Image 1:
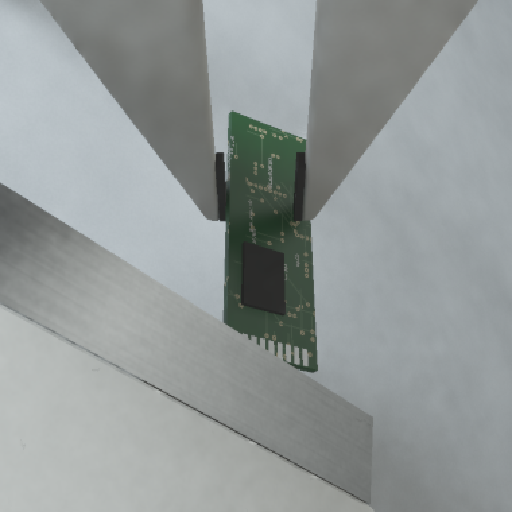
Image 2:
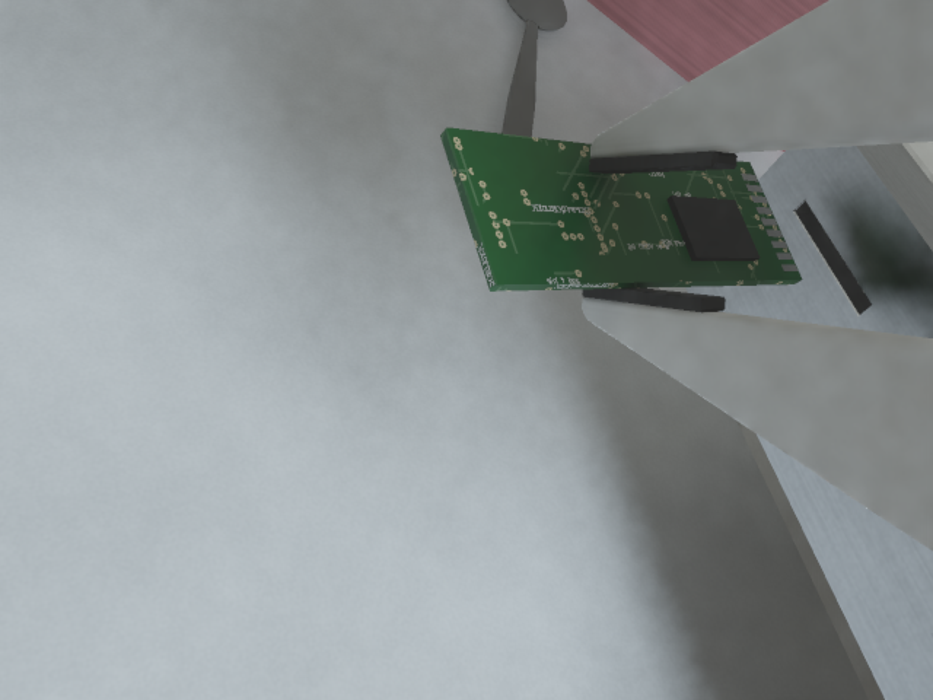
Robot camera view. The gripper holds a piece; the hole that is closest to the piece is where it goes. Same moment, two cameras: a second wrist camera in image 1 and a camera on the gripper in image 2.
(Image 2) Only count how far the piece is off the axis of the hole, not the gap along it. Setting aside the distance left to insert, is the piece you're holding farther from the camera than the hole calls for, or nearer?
Farther
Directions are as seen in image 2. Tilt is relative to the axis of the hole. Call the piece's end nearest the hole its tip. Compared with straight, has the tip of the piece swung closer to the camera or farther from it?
farther
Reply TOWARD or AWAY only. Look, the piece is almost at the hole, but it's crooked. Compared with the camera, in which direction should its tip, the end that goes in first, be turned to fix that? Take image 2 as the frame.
TOWARD
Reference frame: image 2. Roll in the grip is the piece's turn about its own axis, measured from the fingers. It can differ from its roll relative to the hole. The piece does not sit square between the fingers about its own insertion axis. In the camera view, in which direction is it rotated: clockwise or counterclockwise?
Counterclockwise
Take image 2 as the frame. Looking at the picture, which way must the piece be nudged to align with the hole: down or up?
Down
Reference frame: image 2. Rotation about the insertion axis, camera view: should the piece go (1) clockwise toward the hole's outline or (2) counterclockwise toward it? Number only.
2
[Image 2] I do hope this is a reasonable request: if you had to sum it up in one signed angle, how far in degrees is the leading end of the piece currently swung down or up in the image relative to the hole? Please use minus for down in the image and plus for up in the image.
+6°
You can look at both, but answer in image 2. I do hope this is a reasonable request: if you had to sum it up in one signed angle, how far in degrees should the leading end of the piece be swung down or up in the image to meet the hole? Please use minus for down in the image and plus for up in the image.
-6°
